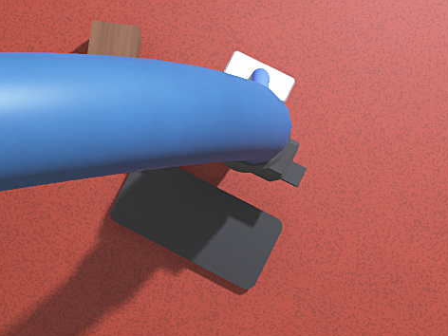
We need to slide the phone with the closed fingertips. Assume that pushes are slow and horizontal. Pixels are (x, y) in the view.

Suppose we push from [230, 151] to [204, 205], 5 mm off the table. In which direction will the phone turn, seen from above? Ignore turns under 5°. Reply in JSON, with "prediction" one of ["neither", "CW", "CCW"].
{"prediction": "neither"}
